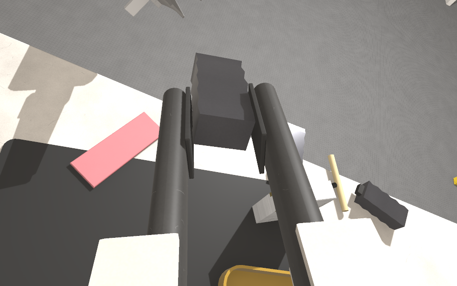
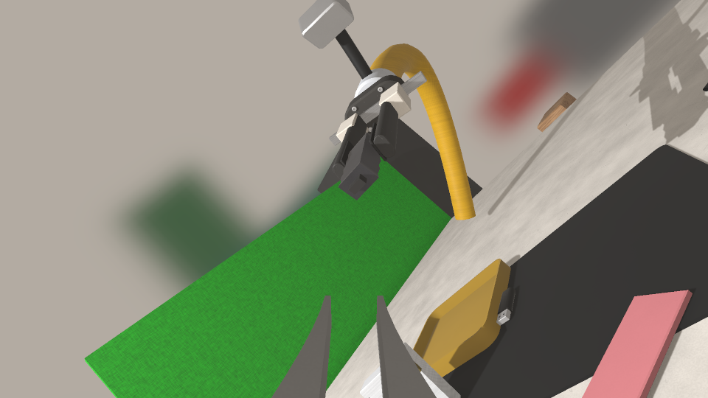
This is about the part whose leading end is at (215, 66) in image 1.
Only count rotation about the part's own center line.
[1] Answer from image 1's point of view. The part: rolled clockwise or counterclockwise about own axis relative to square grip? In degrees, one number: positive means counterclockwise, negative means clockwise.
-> -14

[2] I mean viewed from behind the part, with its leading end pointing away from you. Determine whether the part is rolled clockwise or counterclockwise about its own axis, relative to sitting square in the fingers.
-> clockwise

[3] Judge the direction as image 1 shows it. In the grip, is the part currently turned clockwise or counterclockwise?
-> clockwise
